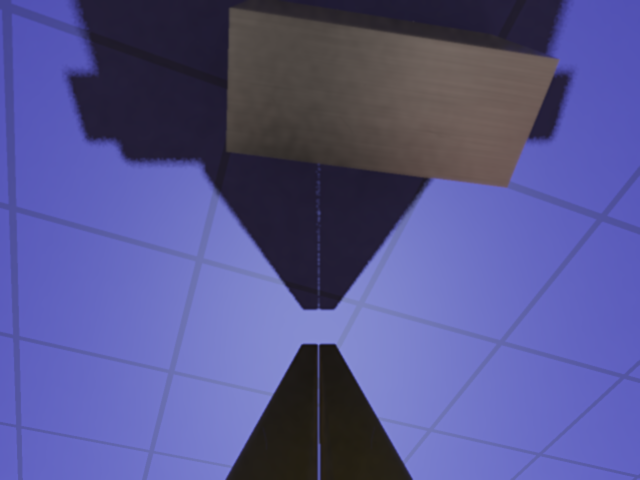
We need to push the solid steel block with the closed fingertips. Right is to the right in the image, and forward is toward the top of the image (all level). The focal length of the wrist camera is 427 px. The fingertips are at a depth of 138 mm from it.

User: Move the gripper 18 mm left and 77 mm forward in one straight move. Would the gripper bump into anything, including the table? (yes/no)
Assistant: yes

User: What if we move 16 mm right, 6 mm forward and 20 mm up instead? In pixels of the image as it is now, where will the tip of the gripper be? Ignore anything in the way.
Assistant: (376, 390)

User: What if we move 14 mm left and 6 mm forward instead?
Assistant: (273, 338)
